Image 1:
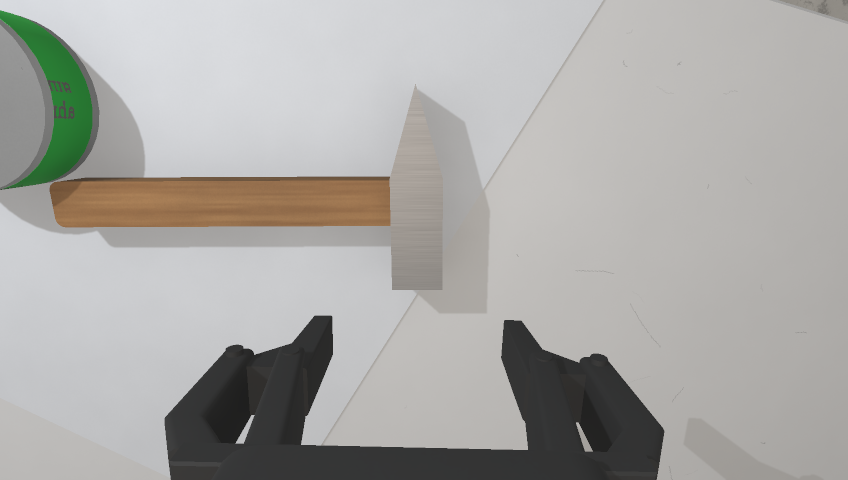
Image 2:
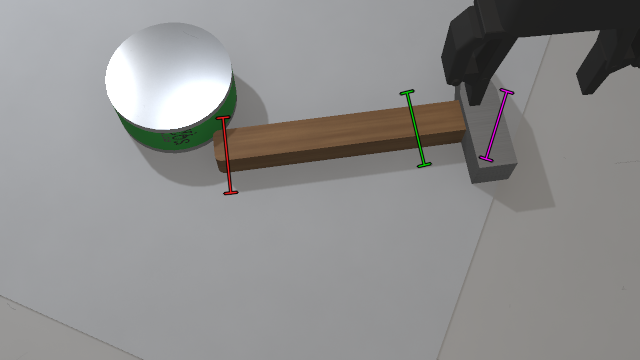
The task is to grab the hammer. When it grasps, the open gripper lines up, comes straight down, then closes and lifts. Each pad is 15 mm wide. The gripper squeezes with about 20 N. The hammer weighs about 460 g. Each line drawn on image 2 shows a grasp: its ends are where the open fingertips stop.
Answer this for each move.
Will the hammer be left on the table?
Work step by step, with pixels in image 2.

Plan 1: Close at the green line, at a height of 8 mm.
Open fingertips: (406, 92) and (424, 165)
Way in: clear.
The fingers overlap it by 11 mm from their tips.
Width at the pads: 22 mm
Once gripped, the pads press on it head-on.
Weight: about 460 g
Center of mass: (465, 122), 35 mm horizontally from the middle of where it's gripped
The pads can hold that.
Answer: No
